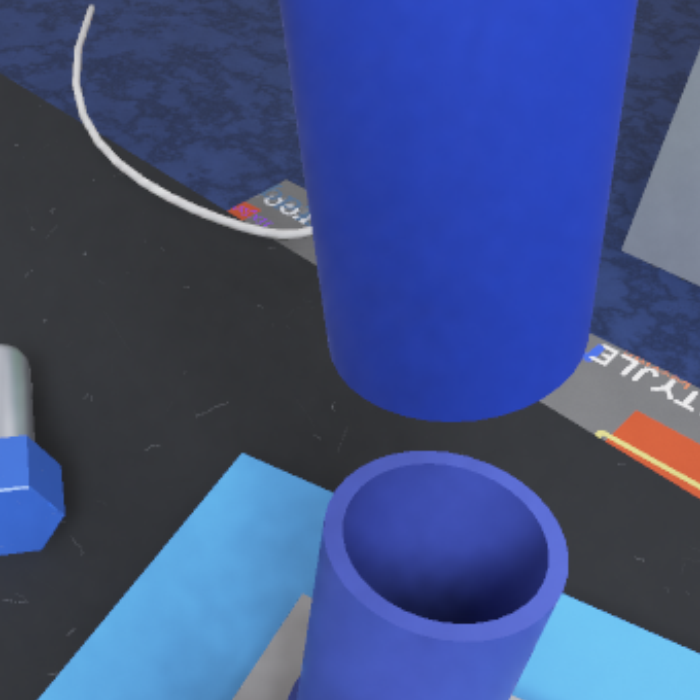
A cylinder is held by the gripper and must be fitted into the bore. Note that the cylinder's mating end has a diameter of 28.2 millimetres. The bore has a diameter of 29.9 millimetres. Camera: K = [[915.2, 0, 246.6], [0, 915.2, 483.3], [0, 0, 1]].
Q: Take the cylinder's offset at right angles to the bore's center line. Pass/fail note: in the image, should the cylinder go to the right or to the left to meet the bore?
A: To the right
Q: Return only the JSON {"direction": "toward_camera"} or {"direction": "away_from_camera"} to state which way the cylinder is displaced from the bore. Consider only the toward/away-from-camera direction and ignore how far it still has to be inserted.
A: {"direction": "toward_camera"}
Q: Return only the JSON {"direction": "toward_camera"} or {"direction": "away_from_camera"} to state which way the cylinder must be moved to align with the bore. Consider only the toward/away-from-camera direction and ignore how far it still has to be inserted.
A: {"direction": "away_from_camera"}
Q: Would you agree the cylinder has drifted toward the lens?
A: Yes
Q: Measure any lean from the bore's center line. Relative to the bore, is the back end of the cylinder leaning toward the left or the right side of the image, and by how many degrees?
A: Toward the left side, 10 degrees
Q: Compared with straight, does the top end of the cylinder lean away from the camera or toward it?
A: toward
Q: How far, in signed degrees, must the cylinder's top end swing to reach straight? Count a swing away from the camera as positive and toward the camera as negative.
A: +7°
